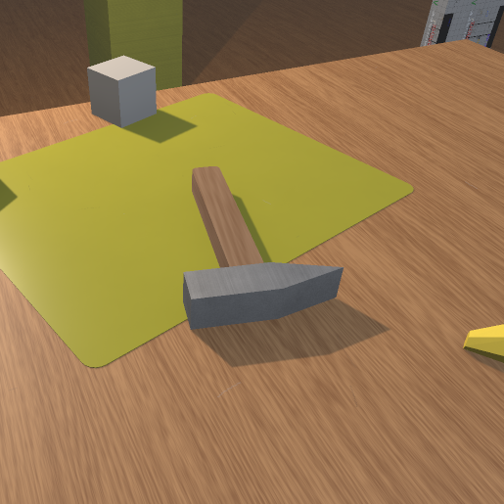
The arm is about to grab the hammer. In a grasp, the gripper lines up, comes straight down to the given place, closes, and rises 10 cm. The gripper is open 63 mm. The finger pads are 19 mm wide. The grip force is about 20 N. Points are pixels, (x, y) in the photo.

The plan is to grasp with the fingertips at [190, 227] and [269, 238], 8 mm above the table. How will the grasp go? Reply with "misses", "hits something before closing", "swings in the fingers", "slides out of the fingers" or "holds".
swings in the fingers
